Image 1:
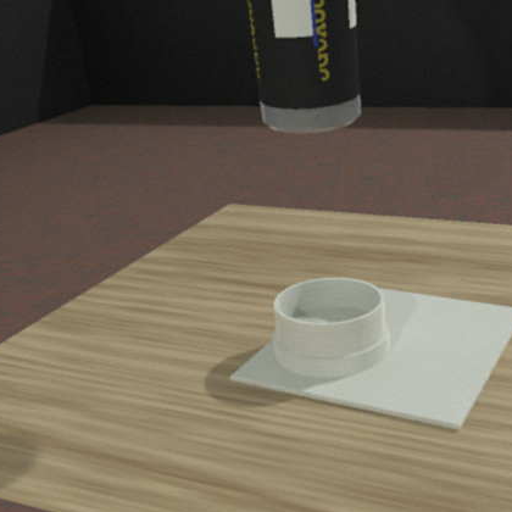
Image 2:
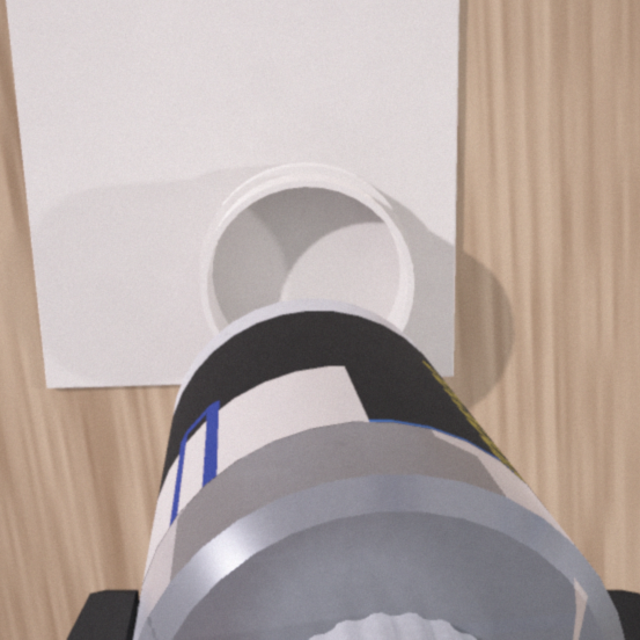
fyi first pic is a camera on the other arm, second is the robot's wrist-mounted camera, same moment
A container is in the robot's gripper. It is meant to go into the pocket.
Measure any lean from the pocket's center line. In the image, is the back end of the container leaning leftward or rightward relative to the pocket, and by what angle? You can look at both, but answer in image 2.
Rightward, 4°
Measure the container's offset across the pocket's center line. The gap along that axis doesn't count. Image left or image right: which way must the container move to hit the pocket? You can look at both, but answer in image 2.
Image right
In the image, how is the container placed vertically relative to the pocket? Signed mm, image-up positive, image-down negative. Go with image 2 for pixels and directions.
-3.1 mm
